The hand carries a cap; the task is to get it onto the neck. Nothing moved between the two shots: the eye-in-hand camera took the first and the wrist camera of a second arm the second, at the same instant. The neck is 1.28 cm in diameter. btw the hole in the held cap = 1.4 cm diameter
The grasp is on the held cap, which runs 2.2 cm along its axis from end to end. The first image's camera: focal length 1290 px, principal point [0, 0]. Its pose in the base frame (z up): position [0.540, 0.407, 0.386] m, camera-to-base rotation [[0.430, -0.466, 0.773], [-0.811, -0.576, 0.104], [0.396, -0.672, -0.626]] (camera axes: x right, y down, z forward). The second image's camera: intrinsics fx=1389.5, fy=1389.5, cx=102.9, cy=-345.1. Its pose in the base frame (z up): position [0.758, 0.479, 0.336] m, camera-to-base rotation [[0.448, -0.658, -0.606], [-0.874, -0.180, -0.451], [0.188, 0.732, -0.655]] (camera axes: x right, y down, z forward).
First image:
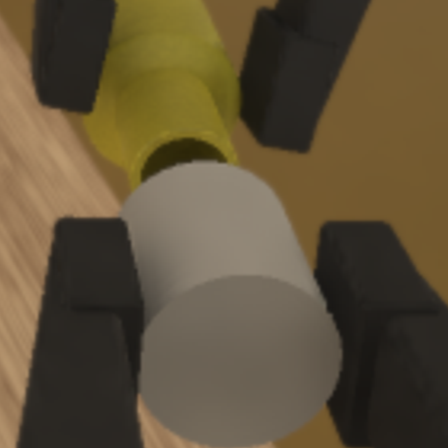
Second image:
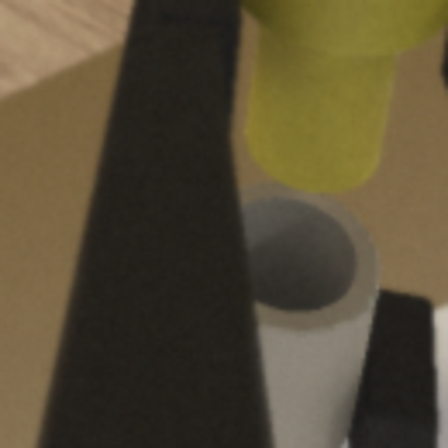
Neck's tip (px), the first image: [185, 178]
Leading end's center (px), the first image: [199, 239]
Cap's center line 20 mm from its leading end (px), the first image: [235, 353]
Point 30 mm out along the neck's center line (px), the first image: [233, 330]
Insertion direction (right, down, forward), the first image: [-0.02, -0.35, 0.94]
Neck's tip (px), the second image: [311, 143]
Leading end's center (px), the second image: [287, 252]
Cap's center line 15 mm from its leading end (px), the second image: [271, 353]
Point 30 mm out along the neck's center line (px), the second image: [278, 355]
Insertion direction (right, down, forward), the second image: [0.05, -0.90, -0.44]
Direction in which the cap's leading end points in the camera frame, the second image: [0.05, -0.90, -0.44]
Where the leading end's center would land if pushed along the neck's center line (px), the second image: [303, 145]
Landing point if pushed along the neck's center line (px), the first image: [179, 174]

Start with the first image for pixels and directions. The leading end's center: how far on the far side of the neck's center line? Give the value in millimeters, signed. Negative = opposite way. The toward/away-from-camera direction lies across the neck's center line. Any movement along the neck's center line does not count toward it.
-0.7

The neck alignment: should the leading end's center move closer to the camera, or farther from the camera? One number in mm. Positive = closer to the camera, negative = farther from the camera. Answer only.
-0.7

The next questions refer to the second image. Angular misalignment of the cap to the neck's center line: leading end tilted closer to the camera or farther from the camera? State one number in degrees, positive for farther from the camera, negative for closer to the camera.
0.0

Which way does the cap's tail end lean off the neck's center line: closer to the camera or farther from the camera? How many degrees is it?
0.0°
